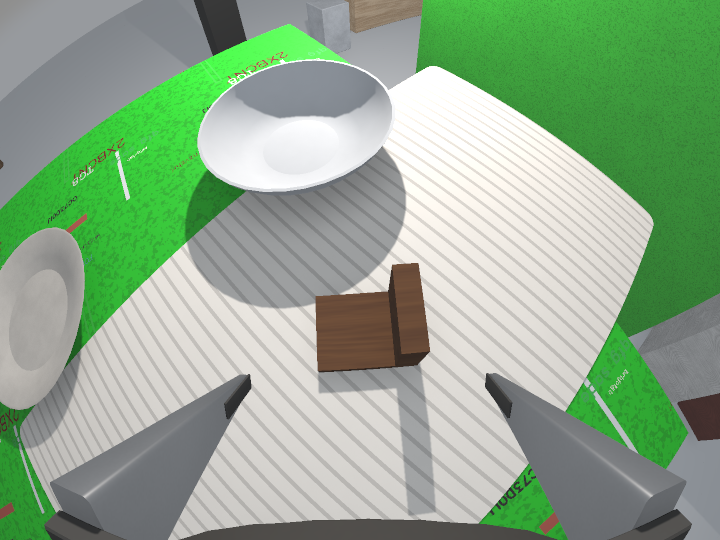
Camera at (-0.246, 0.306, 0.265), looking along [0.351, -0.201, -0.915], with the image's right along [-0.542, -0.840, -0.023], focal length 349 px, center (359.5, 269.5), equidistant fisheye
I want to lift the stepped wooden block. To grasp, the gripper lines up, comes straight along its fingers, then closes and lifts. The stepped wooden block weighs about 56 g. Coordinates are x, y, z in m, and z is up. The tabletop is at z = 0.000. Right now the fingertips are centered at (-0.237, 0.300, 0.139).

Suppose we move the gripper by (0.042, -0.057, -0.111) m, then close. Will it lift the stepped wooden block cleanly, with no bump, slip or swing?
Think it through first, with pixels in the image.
Open fingertips: (342, 305) and (461, 303)
Their height above the table: 0.028 m
Way in: clear.
The fingers overlap it by 0.038 m from their tips.
Width at the pads: 0.017 m
Once gripped, the pads press on it head-on.
Weight: about 56 g
Center of mass: (387, 323)
The pads can hold that.
Answer: Yes.
